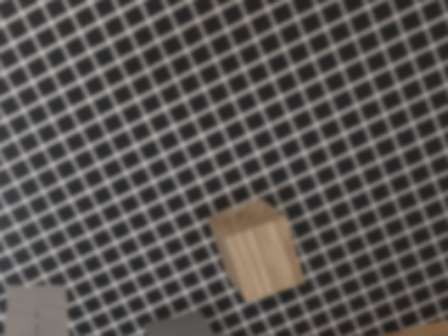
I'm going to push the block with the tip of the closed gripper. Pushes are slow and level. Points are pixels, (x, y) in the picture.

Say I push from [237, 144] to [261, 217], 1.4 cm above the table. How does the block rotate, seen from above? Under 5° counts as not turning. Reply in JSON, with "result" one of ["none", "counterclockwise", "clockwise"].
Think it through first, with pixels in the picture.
In the picture, it goes mostly down.
The center of mass is at [254, 248].
The push's line passes right of the center of mass.
Pushing down, right of the center of mass, turns it clockwise.
Answer: {"result": "clockwise"}
